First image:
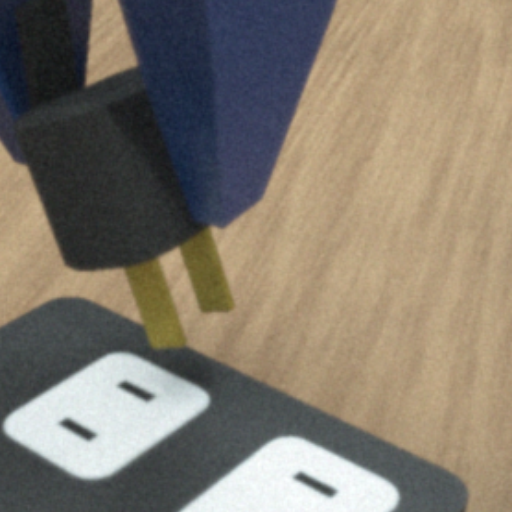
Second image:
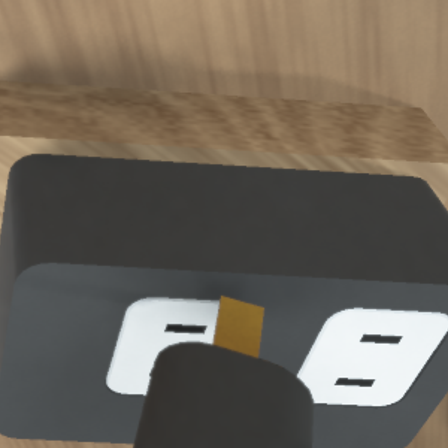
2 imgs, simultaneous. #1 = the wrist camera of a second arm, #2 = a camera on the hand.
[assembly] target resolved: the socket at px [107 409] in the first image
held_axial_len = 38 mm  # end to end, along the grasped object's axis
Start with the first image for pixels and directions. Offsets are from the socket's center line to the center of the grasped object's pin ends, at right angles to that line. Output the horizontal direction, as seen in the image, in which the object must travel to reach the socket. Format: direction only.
left

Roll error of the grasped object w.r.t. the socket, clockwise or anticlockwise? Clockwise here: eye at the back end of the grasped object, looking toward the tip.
Anticlockwise

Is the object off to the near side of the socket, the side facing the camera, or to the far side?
far

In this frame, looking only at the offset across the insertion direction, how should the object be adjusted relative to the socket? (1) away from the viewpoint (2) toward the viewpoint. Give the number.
2

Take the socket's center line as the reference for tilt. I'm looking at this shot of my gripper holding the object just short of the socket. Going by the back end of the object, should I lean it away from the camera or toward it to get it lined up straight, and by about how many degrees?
Toward the camera, 15.1°

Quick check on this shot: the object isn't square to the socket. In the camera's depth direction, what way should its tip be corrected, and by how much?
Away from the camera, 15.1°

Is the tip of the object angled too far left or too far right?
Too far right

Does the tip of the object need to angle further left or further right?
Further left
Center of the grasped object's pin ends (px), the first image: (195, 328)
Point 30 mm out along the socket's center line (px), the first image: (92, 233)
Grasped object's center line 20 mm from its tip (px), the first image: (153, 206)
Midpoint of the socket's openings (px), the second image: (177, 351)
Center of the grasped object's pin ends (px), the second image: (234, 330)
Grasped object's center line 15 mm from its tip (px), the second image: (221, 410)
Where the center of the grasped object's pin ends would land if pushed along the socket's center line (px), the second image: (221, 290)
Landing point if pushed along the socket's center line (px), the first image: (195, 370)
